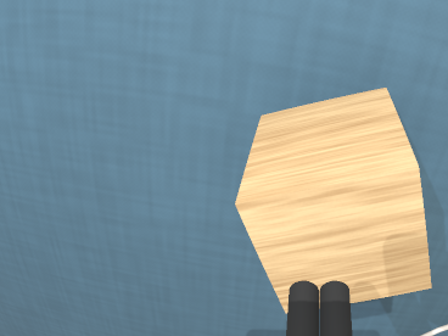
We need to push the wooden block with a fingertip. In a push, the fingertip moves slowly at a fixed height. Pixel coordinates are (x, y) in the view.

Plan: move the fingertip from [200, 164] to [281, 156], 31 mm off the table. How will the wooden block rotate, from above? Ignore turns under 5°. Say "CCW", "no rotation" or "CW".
CW
